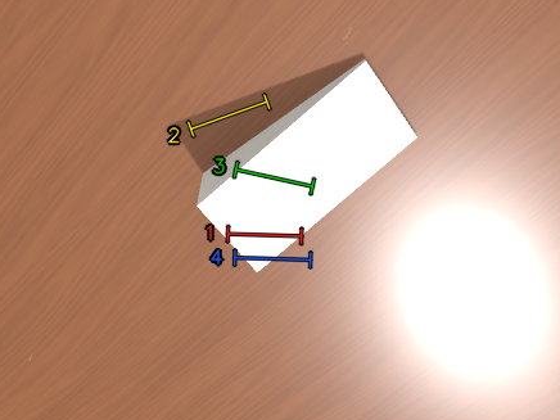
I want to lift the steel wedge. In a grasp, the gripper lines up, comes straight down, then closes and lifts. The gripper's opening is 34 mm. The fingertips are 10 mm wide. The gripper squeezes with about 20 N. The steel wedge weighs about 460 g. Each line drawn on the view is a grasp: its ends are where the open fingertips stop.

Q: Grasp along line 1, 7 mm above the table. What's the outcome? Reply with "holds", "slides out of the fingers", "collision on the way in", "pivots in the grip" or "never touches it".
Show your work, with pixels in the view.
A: Open fingertips: [227, 233] and [301, 236]
Way in: clear.
The fingers overlap it by 24 mm from their tips.
They meet a corner or a slope.
That's too steep for friction to hold.
Answer: slides out of the fingers
